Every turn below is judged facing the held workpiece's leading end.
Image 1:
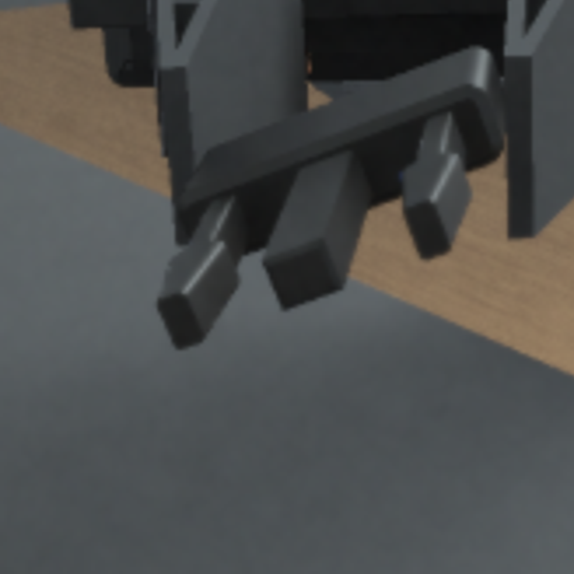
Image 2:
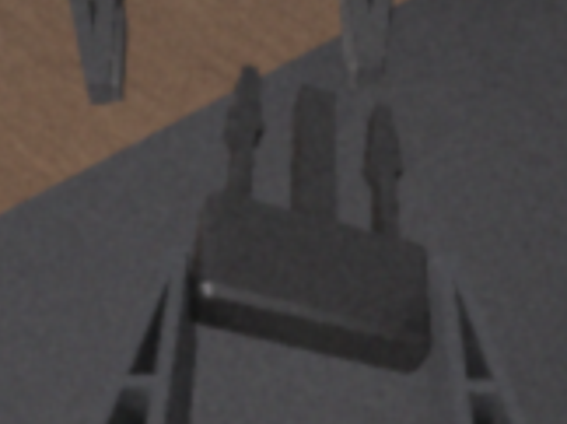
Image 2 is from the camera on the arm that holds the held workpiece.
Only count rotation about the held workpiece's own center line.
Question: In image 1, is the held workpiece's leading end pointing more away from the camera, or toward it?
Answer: toward

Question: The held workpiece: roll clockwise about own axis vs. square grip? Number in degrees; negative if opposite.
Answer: -19

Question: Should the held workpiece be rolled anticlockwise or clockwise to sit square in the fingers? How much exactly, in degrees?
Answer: clockwise, 19 degrees
